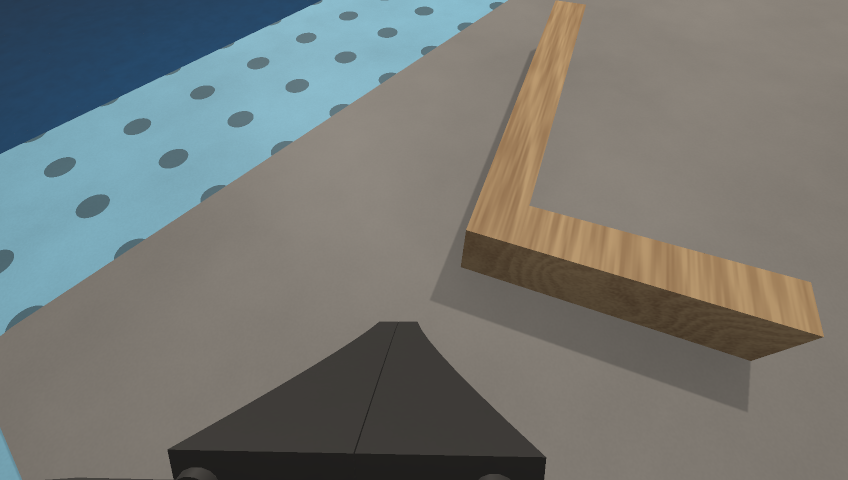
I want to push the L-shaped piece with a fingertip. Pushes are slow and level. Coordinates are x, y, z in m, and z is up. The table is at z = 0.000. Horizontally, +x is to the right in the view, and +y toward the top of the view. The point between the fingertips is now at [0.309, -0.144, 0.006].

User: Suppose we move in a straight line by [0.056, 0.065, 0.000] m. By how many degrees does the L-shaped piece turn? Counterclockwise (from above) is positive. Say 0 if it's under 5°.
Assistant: 0

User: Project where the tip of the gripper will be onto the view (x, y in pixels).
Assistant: [544, 177]
